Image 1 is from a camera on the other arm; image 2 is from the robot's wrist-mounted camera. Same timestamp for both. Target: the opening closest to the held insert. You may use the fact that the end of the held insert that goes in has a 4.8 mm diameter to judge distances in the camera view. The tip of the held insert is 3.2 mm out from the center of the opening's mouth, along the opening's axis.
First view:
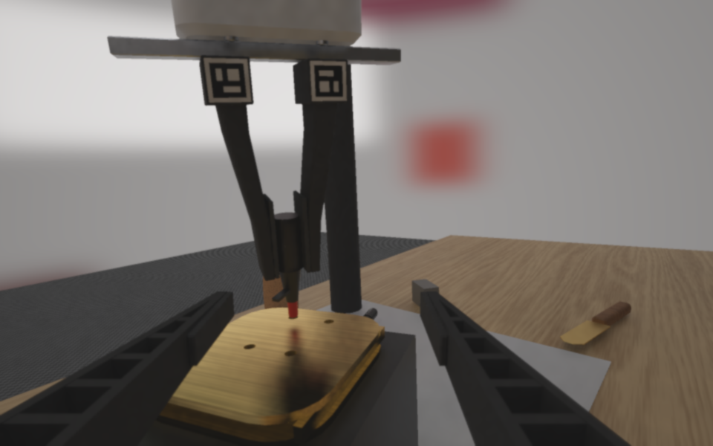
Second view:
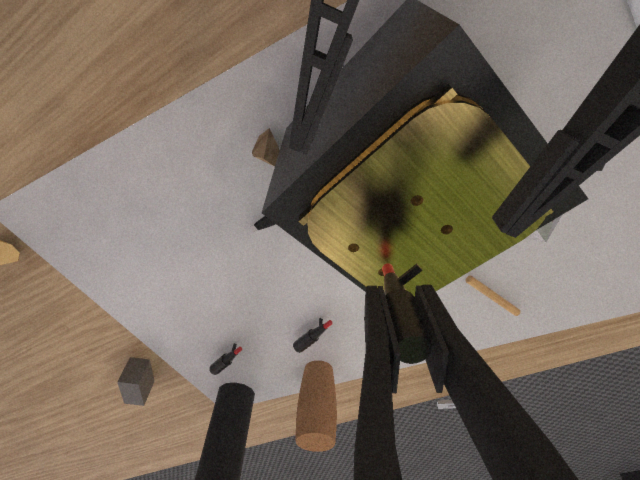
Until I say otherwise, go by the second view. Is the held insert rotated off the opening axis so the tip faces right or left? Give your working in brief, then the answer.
Tip at (387, 267)
50 mm back along its center line: (412, 347)
If it were straight, that would be at (402, 364)
The difference has a component of 11.7 px right
At about 3.01 px/mm, that's 11.7 / 3.01 = 3.9 mm
Its back end leans asin(3.9 / 50) = 4° that way, so its tip points left
Answer: Left
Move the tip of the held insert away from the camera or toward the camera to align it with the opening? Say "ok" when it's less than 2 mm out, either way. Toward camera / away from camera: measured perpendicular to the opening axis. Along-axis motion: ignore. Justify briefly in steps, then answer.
The second view: tip at (387, 267), opening at (383, 272)
The first view: tip at (293, 315), opening at (293, 317)
Let g be the gap along the axis, d the offset away from the second view's camera, and s the offset to the right in the second view
s ≈ 2.0 mm
In the second view it looks -1.7 mm out along the axis: 0.68 g + 0.73 d - 0.01 s = -1.7
In the first view it looks 1.0 mm out along the axis: 0.94 g + 0.32 d - 0.14 s = 1.0
Solving: g = 3.1 mm, d = -5.2 mm
Answer: Away
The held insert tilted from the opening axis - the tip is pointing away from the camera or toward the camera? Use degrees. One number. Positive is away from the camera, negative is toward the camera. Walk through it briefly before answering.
If it were straight, the held insert would be seen about 42° from end-on
It's seen about 34° from end-on
Its back end leans 42 - 34 = 8° toward the camera, so its tip points away from the camera
Answer: +8
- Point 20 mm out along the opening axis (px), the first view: (290, 279)
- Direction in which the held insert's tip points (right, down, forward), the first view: [0.02, 0.96, 0.29]
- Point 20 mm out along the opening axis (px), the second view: (388, 304)
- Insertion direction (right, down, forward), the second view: [0.05, -0.60, 0.80]
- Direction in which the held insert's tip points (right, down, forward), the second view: [0.01, -0.45, 0.89]
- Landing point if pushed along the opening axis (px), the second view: (386, 263)
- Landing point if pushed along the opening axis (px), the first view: (293, 321)
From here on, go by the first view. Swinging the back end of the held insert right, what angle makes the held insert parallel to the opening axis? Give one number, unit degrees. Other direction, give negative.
+1
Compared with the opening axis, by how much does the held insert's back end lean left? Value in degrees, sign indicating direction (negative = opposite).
+1
